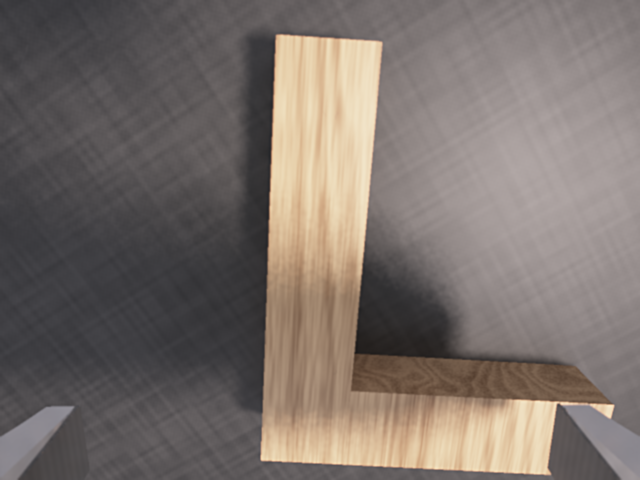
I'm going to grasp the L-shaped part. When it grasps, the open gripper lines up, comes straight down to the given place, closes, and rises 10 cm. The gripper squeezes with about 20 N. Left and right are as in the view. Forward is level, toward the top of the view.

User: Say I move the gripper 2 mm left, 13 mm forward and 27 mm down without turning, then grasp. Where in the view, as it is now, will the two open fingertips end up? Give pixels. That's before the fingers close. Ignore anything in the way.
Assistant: (114, 333) and (505, 332)

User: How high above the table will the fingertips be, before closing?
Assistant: 14 mm

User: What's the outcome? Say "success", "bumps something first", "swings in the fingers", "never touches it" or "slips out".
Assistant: success

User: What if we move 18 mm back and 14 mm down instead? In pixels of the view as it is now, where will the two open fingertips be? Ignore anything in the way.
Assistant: (117, 462) and (519, 460)

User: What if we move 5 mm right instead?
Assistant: (105, 437) and (570, 435)

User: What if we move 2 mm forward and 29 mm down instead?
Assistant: (129, 365) and (506, 364)

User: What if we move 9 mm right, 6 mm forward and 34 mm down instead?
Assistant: (166, 346) and (533, 344)

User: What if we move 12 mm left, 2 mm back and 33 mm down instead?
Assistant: (95, 372) and (459, 370)
